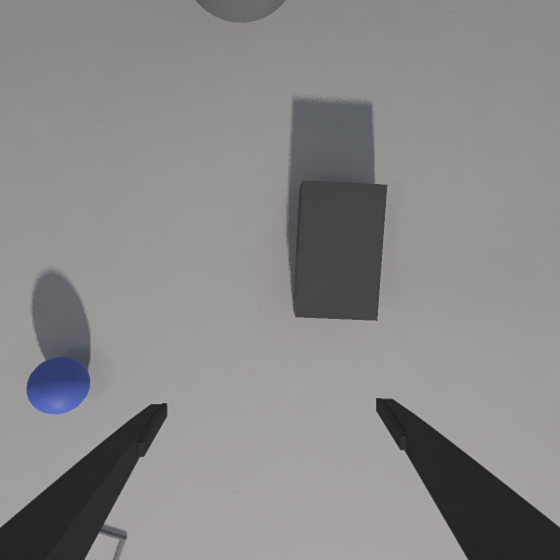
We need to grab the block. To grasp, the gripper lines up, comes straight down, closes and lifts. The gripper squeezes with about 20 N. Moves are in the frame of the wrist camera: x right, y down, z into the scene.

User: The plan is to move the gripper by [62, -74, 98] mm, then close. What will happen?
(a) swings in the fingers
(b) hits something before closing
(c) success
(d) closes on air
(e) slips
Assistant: b

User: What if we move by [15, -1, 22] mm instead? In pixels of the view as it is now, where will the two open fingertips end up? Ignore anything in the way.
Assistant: [214, 391] and [396, 387]

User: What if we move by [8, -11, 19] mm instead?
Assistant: [195, 372] and [382, 368]

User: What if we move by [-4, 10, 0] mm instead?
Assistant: [157, 434] and [365, 429]

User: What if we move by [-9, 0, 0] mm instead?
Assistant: [146, 409] and [354, 404]

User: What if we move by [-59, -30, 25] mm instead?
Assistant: [56, 329] and [239, 325]

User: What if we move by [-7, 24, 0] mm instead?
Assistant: [149, 468] and [357, 462]

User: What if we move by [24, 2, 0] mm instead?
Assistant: [226, 415] and [434, 410]
